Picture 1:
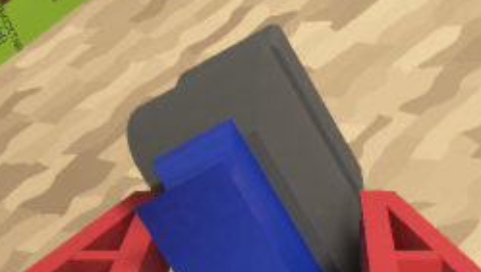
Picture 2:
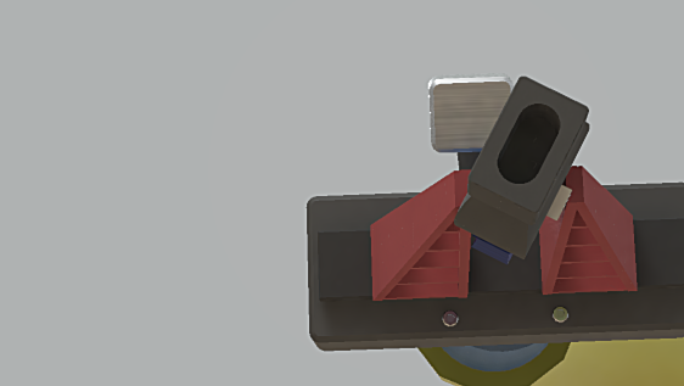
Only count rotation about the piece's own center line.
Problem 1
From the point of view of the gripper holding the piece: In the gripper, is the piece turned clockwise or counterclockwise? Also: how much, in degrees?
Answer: counterclockwise, 29°
